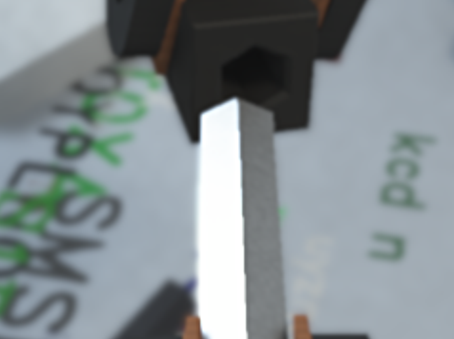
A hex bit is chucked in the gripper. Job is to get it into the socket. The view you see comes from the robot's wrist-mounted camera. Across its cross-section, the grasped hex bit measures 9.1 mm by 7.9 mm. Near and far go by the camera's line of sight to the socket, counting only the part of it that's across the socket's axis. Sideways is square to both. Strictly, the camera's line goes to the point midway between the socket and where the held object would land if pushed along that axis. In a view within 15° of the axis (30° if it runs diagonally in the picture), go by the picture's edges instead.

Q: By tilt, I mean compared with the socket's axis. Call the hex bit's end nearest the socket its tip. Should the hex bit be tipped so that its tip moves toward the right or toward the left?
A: Its tip should move toward the left.
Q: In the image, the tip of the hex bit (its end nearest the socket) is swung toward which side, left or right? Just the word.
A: right
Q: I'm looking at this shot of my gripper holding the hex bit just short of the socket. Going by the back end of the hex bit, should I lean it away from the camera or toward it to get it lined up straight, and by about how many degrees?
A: Toward the camera, 2°
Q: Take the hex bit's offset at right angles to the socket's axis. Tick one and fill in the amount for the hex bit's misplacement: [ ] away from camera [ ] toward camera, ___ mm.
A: Toward camera, 4.1 mm
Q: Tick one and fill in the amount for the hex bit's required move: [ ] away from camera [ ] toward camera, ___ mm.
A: Away from camera, 4.1 mm
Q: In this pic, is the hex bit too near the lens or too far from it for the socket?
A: Too near
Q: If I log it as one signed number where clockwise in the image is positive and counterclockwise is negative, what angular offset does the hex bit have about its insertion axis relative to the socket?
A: -4°
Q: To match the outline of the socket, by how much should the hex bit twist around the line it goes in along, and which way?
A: Clockwise, 4°.
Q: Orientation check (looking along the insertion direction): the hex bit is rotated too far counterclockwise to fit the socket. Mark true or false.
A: True
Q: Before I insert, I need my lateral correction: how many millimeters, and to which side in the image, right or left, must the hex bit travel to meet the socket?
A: 4.2 mm, right
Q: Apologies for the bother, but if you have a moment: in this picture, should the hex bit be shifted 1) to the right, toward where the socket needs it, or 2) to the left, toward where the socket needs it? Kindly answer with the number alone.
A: 1
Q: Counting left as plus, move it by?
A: -4.2 mm
